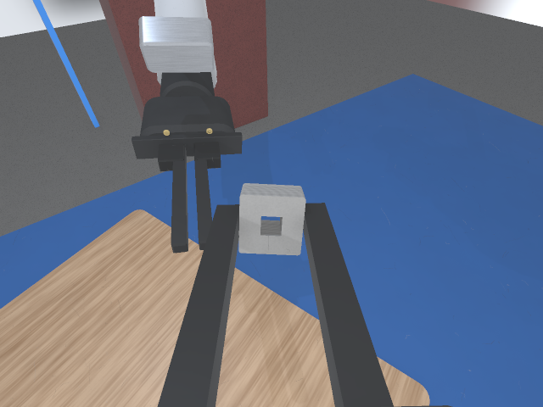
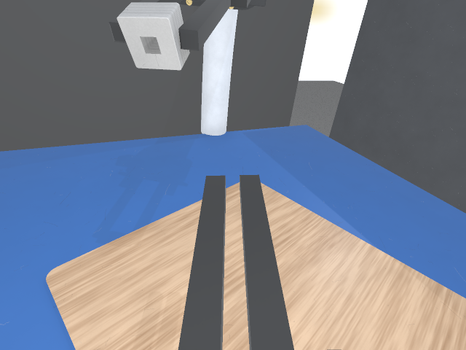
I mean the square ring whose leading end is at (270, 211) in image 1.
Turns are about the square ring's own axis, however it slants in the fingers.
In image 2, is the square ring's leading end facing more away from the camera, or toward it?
Toward

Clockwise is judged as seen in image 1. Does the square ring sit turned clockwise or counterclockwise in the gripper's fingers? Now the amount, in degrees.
Clockwise, 4°

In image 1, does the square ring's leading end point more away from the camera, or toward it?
Away
